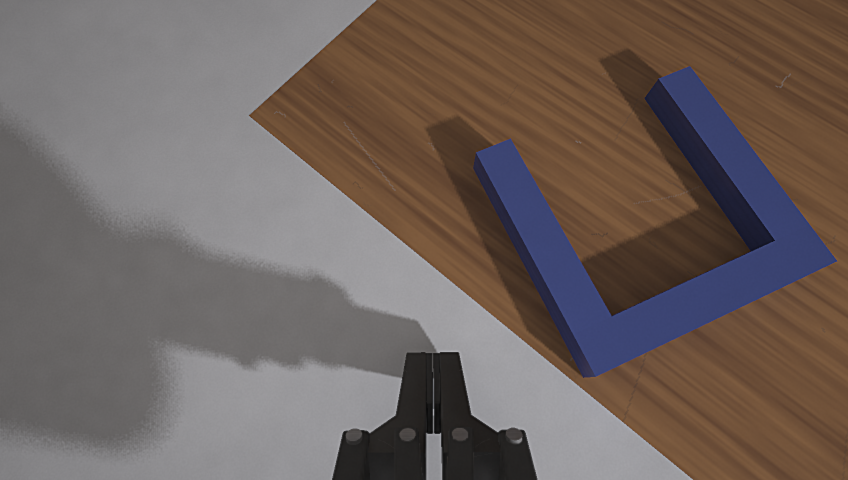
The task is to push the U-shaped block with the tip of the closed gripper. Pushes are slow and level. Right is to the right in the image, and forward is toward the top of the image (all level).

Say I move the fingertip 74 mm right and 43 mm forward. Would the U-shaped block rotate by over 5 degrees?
No.

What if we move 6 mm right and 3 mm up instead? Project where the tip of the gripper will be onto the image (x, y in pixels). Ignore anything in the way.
(448, 367)

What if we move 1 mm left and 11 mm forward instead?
(428, 337)
